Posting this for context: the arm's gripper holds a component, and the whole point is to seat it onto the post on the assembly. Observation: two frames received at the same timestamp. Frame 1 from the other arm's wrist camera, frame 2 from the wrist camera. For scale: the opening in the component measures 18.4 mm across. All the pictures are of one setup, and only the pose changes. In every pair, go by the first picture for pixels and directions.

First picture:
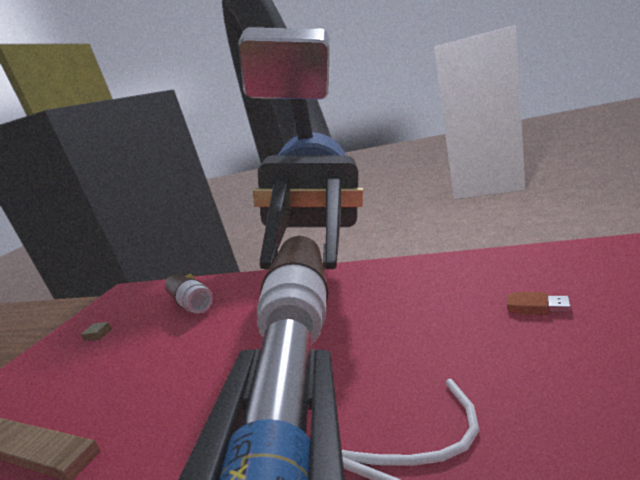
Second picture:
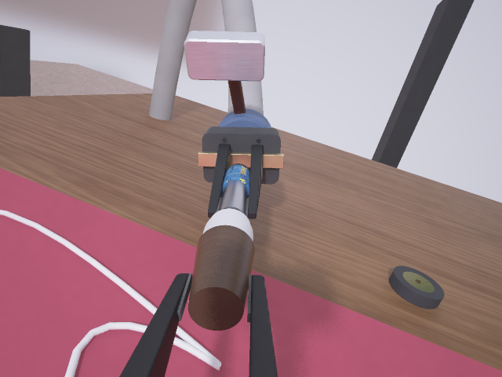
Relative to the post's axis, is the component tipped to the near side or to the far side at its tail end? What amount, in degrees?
0°

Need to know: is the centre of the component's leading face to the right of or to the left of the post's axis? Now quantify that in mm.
0.0 mm

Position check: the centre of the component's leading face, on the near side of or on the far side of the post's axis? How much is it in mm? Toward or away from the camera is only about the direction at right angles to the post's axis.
0.0 mm
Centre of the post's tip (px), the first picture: (287, 340)
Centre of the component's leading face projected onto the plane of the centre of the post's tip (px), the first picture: (287, 340)
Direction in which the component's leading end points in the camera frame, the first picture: [0.00, 0.38, -0.92]

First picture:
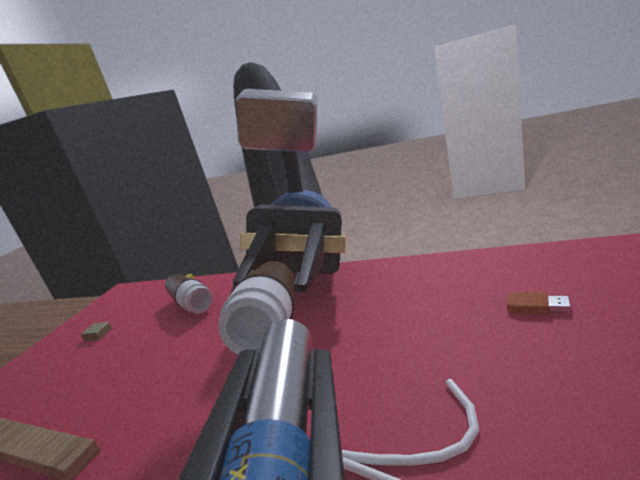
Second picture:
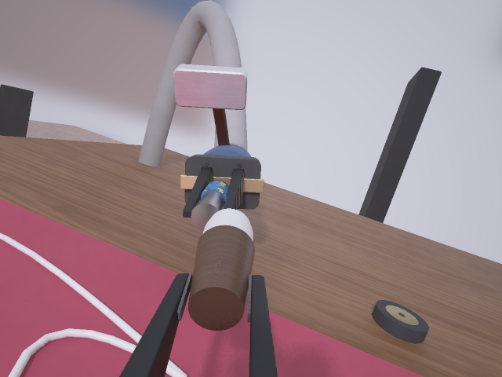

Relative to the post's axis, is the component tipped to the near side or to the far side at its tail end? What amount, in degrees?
11° to the far side

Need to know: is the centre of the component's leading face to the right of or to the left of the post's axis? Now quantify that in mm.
15.0 mm left

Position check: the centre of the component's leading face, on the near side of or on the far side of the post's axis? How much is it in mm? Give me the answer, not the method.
6.2 mm to the far side
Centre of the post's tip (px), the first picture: (287, 340)
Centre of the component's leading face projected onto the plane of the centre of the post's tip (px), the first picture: (244, 345)
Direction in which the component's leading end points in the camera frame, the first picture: [-0.02, 0.19, -0.98]

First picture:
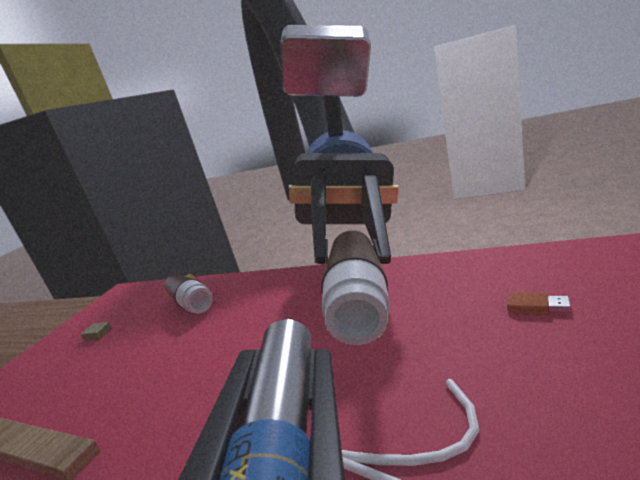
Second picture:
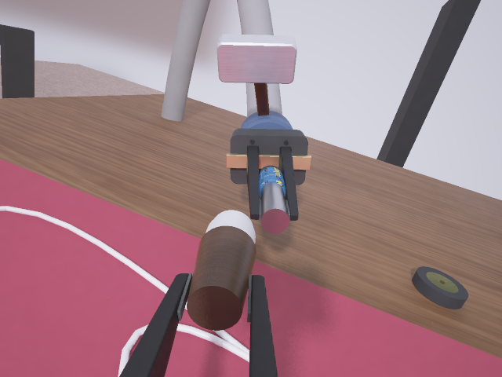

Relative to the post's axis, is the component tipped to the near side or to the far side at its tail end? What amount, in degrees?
1° to the near side

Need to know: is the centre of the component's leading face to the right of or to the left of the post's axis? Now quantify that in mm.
26.2 mm right

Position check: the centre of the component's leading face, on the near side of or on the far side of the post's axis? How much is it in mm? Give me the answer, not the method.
1.2 mm to the near side
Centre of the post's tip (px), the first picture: (287, 340)
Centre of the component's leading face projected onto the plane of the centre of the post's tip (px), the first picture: (358, 338)
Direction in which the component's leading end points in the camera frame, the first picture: [-0.03, 0.40, -0.92]

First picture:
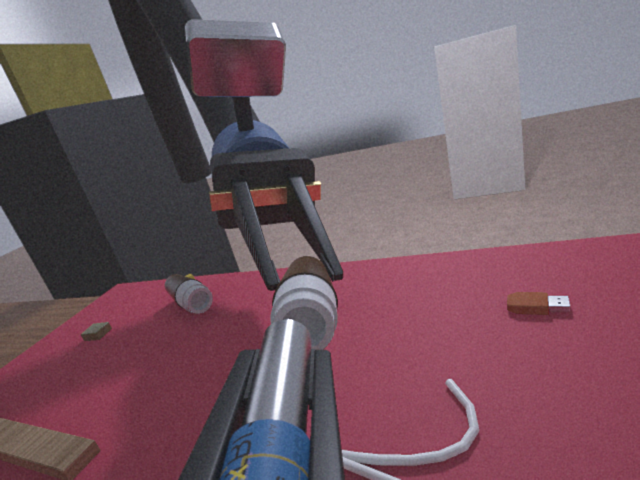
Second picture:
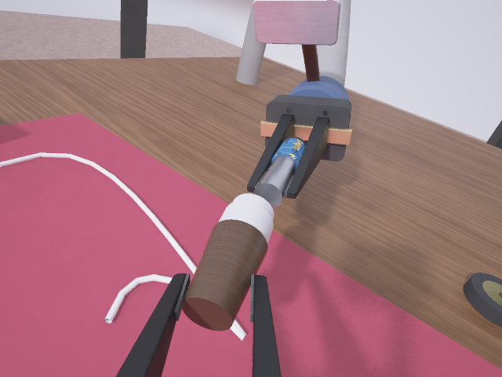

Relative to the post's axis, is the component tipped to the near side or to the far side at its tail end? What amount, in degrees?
9° to the far side

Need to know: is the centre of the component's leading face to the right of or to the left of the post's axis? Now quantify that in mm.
5.6 mm right

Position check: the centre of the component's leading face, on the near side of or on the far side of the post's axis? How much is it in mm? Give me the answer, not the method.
2.7 mm to the far side
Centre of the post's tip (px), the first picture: (287, 340)
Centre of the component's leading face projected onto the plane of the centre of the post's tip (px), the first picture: (301, 347)
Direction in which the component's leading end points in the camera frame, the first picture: [0.03, 0.24, -0.97]
